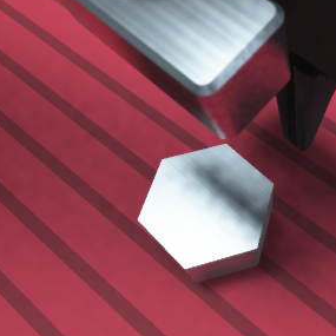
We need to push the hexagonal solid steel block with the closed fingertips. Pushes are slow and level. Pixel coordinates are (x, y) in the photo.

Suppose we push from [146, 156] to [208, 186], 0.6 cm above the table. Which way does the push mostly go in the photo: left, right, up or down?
right

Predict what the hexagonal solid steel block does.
It slides, and turns clockwise by about 15° (seen from above).
